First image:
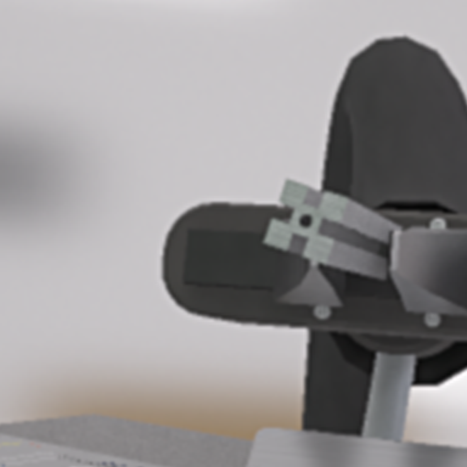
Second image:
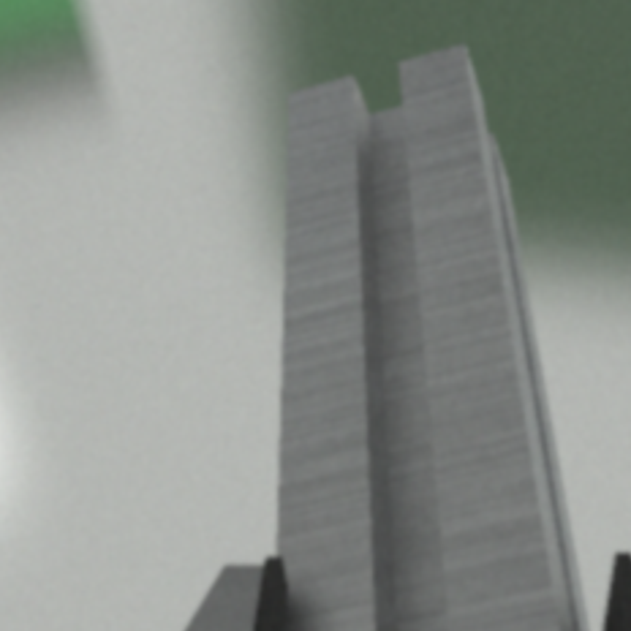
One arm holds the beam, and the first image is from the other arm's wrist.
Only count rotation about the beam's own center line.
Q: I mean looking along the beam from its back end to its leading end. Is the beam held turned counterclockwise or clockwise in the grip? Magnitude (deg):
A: 15.4 deg counterclockwise
